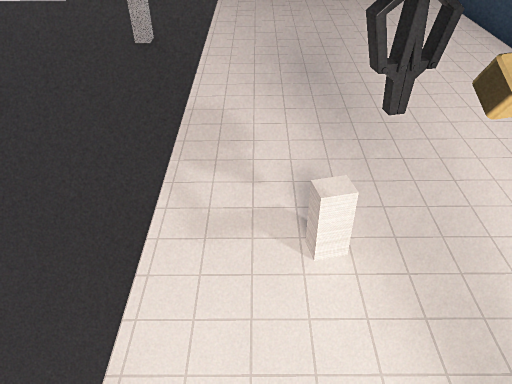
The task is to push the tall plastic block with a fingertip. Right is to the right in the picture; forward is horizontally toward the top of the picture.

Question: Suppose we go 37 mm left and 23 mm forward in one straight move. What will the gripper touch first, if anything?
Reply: Nothing
